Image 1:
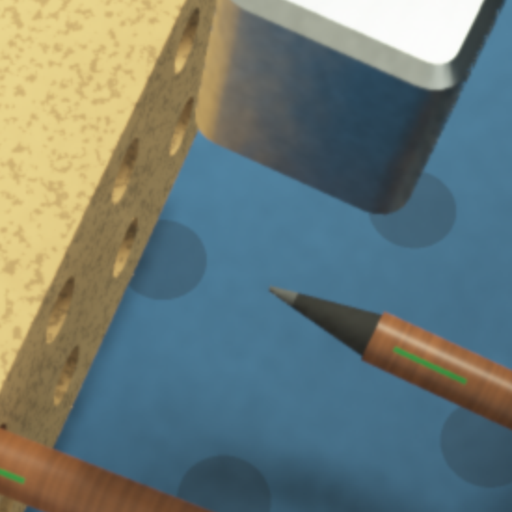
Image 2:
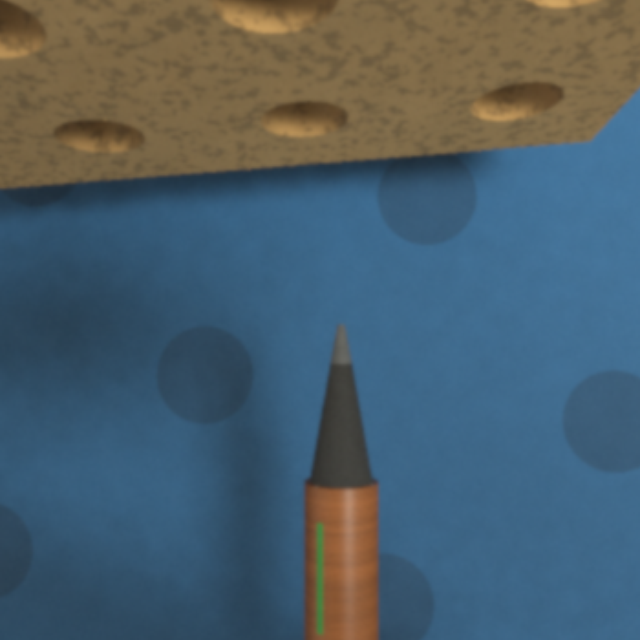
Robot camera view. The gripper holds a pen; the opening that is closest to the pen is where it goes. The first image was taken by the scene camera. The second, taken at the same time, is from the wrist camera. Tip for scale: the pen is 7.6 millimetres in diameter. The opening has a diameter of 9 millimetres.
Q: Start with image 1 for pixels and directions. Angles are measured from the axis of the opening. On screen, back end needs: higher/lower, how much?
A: Higher, 4°
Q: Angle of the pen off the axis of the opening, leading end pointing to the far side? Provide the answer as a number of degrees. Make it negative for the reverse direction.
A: -1
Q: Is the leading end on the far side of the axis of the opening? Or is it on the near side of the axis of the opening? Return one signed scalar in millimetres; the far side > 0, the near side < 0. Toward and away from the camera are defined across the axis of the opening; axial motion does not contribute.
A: 2.2
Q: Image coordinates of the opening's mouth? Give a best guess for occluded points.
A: (125, 247)
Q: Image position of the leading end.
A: (269, 288)
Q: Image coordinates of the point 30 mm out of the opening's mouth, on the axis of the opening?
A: (323, 320)
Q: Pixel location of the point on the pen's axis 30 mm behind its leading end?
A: (463, 377)
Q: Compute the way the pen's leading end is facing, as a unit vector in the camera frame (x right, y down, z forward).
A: [-0.90, -0.43, 0.11]
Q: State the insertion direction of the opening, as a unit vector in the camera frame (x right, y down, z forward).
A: [-0.92, -0.36, 0.14]
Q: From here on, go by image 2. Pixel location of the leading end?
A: (341, 324)
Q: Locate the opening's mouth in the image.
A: (304, 120)
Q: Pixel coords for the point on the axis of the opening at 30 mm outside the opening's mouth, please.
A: (322, 413)
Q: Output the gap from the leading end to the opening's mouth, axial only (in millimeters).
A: 21.2 mm
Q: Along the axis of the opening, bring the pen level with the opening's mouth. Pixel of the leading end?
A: (328, 122)
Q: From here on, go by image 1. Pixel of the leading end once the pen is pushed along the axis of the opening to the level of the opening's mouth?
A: (132, 237)
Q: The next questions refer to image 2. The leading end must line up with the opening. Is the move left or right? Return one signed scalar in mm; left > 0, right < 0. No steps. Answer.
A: 2.5
